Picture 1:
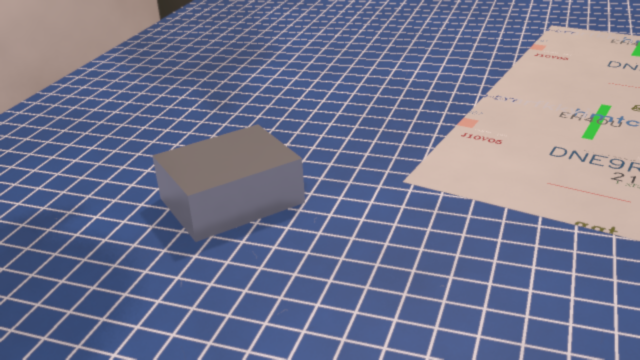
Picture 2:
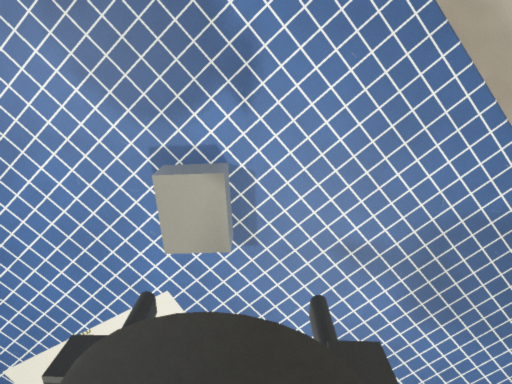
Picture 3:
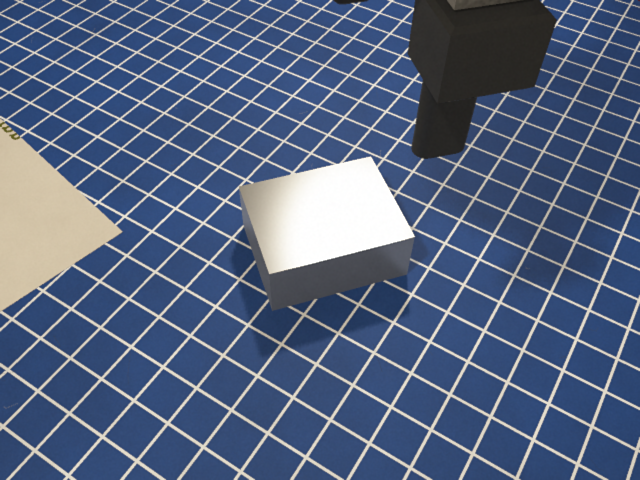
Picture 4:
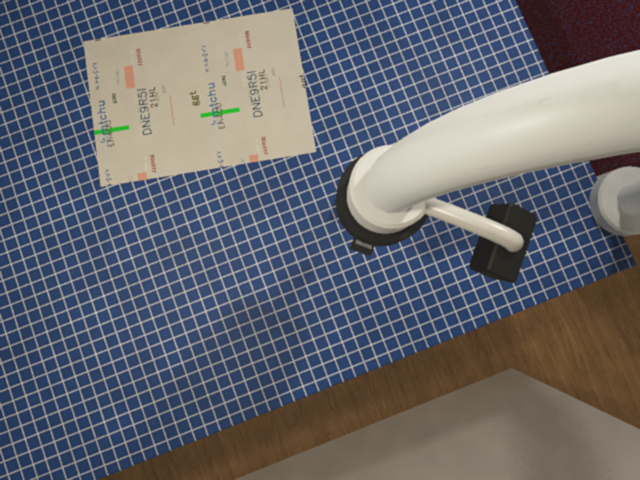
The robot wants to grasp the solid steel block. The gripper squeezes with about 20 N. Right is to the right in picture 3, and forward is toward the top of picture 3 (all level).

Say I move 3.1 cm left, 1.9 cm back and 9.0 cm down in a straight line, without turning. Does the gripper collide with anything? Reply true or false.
false
